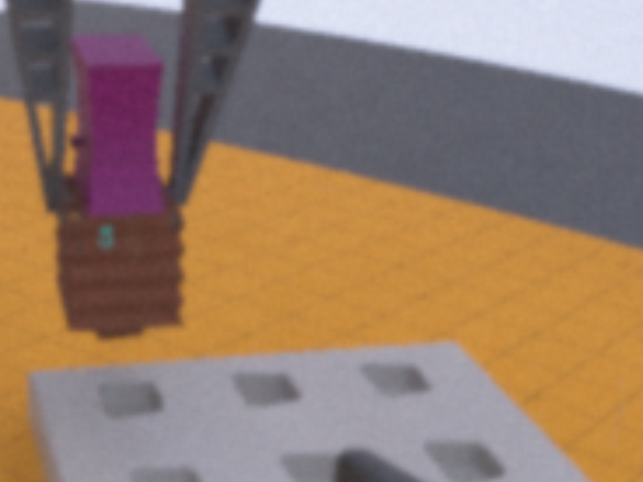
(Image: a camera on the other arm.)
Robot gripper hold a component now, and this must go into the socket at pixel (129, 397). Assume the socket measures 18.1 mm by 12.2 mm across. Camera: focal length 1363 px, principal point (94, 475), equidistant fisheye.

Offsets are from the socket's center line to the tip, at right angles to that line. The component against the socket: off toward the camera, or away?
away

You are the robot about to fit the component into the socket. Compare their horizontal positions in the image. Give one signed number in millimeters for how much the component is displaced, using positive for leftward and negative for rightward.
+2.6 mm

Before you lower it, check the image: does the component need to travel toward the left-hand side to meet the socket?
No

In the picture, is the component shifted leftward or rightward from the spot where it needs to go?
It's shifted leftward.
